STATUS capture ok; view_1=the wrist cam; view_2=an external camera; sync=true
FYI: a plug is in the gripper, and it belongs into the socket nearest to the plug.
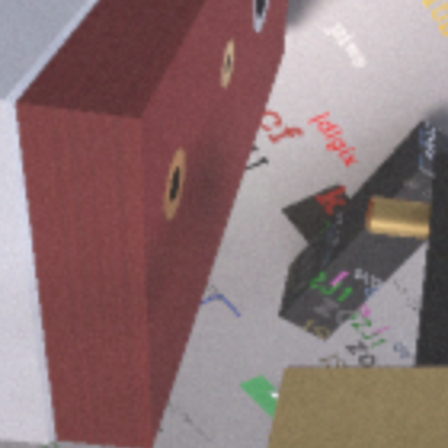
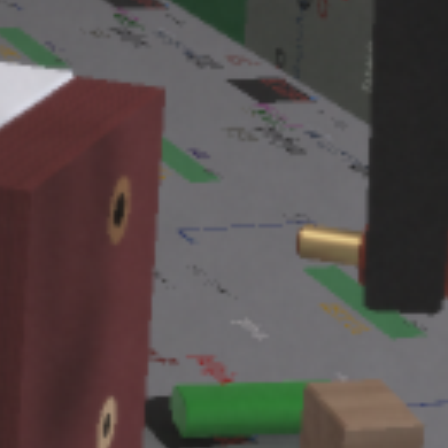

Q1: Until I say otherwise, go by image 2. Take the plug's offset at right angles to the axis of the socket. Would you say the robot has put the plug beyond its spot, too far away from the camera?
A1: No
